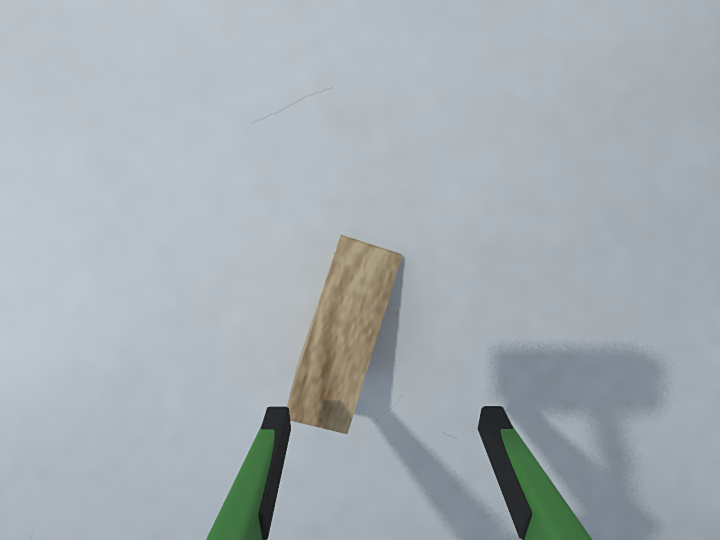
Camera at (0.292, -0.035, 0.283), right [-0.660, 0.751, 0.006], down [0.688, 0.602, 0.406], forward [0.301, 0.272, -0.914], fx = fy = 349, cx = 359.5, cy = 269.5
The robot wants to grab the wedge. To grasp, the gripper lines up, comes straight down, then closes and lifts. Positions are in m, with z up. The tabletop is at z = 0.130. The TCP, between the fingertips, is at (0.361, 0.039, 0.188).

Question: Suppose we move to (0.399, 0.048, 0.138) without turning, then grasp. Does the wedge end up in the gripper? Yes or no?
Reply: No

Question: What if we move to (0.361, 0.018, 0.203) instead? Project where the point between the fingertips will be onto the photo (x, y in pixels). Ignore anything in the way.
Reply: (339, 423)

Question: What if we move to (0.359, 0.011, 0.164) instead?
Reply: (334, 332)
